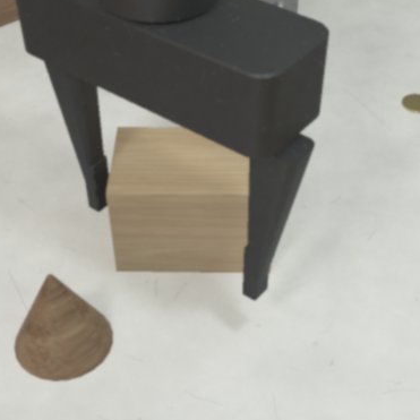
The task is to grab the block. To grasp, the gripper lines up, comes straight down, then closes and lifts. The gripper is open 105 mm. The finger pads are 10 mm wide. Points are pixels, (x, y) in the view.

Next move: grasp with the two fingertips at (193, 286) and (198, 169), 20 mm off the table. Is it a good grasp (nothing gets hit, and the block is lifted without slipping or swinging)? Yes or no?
Yes
